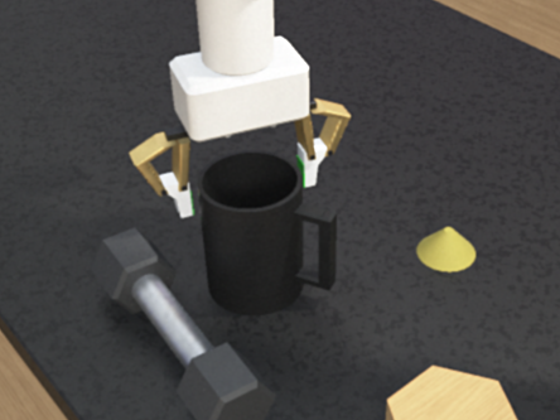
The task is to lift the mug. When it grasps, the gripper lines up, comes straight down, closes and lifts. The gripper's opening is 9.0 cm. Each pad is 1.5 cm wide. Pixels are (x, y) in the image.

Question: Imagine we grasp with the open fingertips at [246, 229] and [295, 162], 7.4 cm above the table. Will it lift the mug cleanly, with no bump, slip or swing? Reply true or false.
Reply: false
